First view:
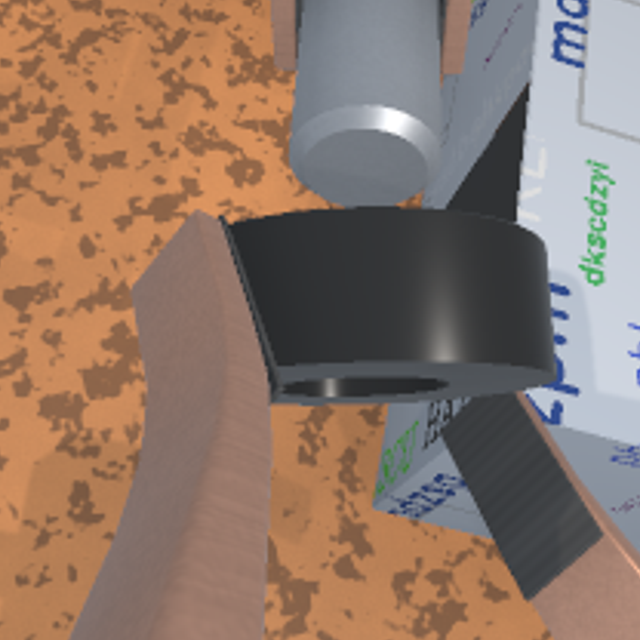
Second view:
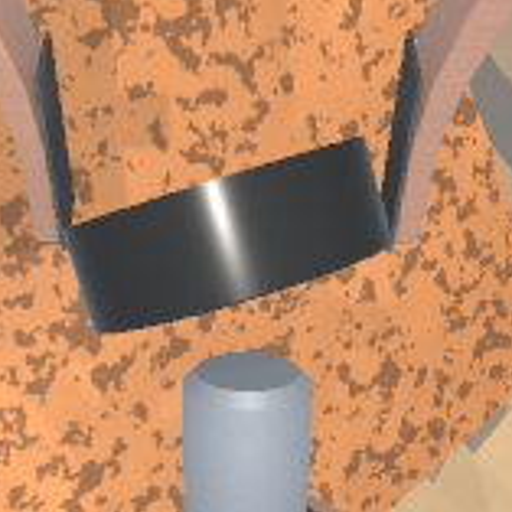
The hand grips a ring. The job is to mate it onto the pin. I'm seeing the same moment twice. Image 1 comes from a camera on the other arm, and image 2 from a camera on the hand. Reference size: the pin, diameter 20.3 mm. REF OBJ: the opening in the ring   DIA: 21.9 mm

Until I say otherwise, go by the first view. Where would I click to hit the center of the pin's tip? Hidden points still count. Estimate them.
[364, 171]

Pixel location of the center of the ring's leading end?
[356, 261]

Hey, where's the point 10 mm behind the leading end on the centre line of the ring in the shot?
[359, 340]

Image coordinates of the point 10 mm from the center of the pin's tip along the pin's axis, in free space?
[362, 232]

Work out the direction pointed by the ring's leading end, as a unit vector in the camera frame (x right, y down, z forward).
[-0.03, -0.97, 0.24]

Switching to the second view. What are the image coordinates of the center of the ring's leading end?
[241, 286]

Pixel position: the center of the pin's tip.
[247, 370]

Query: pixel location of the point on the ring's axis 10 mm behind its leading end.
[222, 222]

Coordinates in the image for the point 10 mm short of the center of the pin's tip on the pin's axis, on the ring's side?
[248, 309]

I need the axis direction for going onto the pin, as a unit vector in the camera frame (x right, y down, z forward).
[0.00, 0.90, 0.43]

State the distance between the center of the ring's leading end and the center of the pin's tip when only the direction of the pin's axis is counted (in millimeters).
12.9 mm

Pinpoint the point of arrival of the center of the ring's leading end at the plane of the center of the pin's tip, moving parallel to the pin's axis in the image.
[240, 365]

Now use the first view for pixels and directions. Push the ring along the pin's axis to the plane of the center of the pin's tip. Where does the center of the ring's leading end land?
[359, 181]

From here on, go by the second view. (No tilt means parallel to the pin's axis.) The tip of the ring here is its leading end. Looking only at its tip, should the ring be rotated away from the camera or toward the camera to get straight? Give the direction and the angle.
Away from the camera, 12°

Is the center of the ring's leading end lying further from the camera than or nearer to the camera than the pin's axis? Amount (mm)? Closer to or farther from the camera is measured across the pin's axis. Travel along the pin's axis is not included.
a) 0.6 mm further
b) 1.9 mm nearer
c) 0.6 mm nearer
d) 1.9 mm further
d

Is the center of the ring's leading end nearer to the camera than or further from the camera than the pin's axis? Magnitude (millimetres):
further, 1.9 mm

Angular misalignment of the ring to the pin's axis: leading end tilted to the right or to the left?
right

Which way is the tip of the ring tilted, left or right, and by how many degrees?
Right, 17 degrees

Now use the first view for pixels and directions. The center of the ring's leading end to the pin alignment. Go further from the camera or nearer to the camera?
nearer

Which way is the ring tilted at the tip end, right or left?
Left
